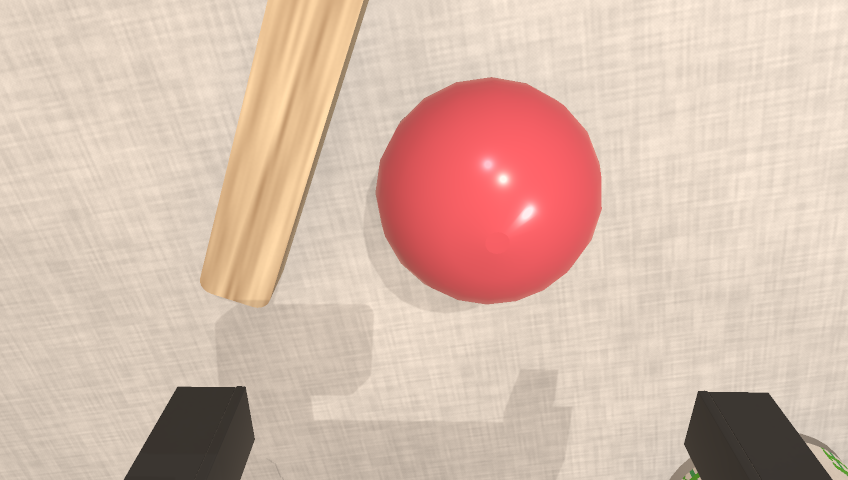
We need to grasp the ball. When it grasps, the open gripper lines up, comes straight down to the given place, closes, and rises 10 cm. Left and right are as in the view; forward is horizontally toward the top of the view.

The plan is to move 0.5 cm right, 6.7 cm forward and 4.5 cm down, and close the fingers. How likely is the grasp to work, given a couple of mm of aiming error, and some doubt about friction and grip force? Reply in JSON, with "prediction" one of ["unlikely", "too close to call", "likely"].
{"prediction": "unlikely"}

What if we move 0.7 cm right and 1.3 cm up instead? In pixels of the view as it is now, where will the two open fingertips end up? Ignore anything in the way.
(268, 466) and (758, 472)
